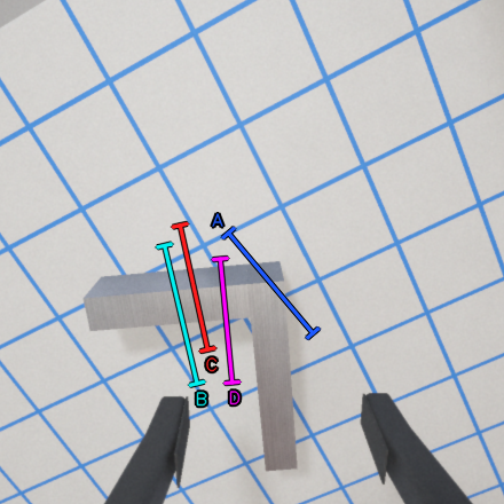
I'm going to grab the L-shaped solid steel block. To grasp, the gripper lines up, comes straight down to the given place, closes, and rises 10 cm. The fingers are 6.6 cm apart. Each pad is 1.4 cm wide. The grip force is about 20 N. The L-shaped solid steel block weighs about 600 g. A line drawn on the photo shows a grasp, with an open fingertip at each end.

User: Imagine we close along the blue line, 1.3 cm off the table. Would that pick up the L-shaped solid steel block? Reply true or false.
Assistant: false
